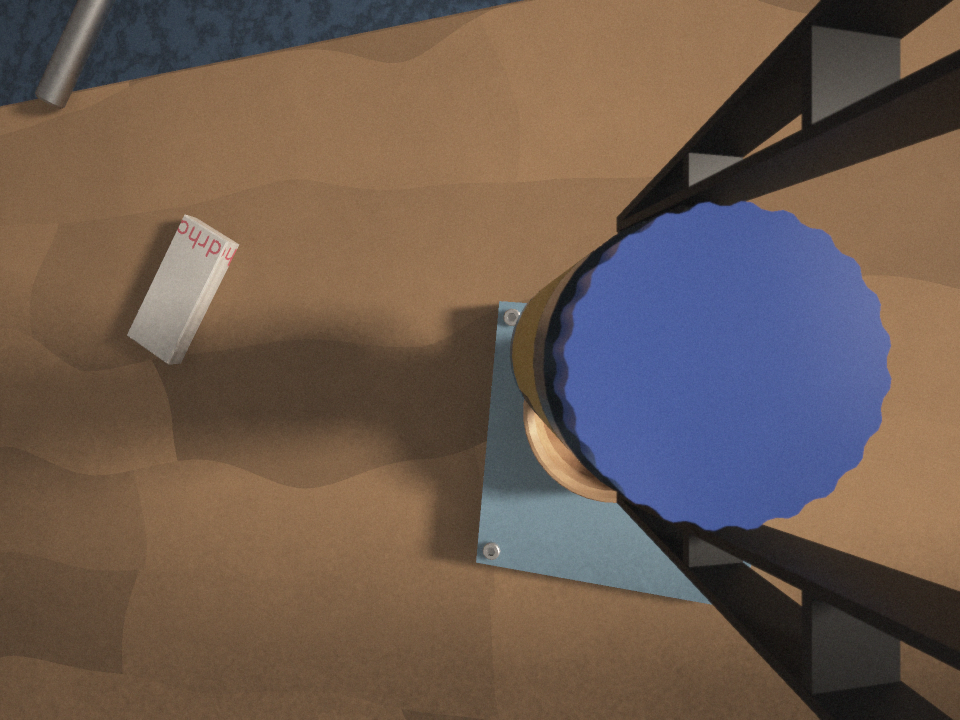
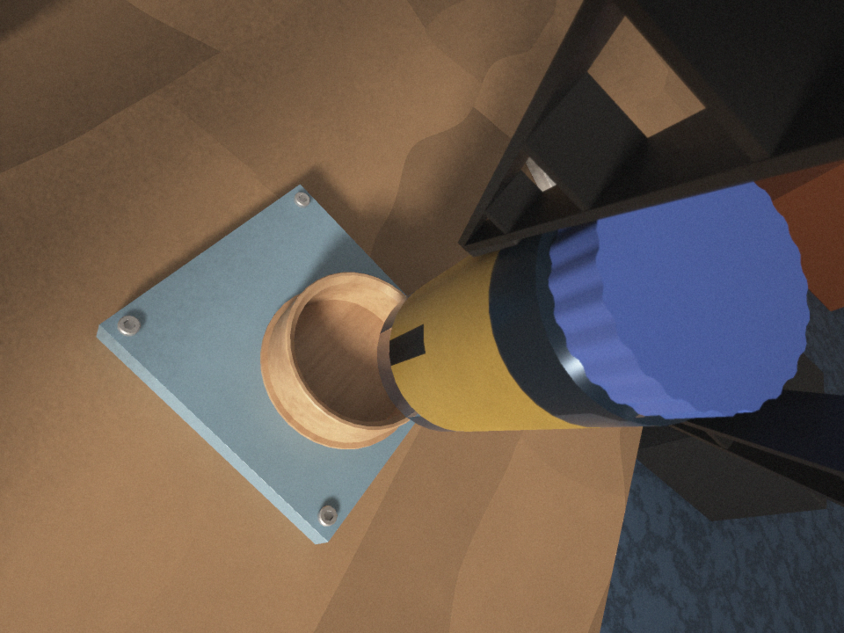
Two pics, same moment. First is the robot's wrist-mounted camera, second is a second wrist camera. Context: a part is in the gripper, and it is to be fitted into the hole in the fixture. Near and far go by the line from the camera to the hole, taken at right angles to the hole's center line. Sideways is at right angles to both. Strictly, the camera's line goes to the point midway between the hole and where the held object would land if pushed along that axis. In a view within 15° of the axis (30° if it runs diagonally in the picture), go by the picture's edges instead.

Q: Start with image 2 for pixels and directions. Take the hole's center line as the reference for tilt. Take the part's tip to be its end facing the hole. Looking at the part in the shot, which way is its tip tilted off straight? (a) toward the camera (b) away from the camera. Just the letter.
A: b
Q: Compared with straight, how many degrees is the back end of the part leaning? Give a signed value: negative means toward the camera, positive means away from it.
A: -15°
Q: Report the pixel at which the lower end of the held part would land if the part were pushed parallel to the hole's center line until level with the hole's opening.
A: [416, 374]
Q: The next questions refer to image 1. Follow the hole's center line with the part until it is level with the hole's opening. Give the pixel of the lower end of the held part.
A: [594, 353]
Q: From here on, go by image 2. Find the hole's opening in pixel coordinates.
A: [367, 347]
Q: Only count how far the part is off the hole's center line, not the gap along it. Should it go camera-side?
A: Yes.
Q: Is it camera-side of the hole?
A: No.
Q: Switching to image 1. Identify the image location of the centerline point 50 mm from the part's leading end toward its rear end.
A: [630, 357]
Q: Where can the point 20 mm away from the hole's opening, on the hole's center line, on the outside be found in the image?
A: [605, 420]
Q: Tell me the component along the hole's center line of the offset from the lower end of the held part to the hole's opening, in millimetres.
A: 17.5 mm
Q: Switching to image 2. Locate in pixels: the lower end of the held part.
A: [444, 358]
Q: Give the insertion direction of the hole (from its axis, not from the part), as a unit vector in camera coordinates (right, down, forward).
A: [-0.52, 0.37, 0.77]
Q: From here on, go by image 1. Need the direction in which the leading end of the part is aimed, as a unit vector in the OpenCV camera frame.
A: [-0.01, -0.03, 1.00]
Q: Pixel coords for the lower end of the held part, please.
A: [588, 353]
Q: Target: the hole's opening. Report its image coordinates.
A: [610, 414]
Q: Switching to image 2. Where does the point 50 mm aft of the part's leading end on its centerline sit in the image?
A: [527, 332]
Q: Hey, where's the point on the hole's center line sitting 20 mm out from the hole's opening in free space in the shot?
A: [396, 326]
